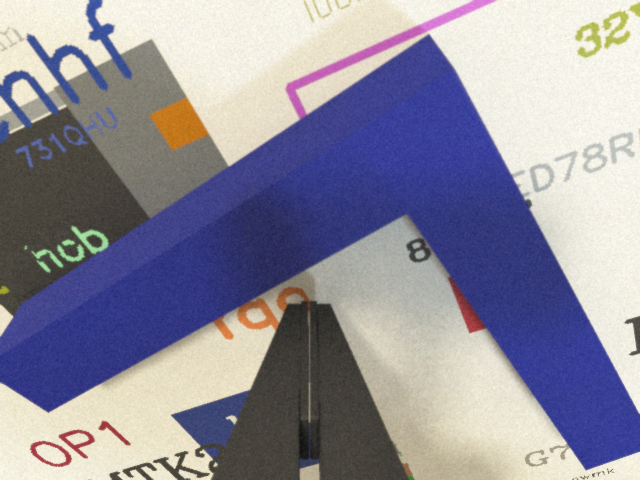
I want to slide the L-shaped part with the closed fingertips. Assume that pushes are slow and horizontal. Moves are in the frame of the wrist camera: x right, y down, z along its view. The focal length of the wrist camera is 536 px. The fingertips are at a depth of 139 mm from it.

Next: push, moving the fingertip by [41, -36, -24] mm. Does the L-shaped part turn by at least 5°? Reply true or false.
false

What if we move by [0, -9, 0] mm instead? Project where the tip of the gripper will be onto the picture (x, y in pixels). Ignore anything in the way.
[309, 286]

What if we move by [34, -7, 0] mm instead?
[438, 293]

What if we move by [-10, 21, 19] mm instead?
[277, 383]
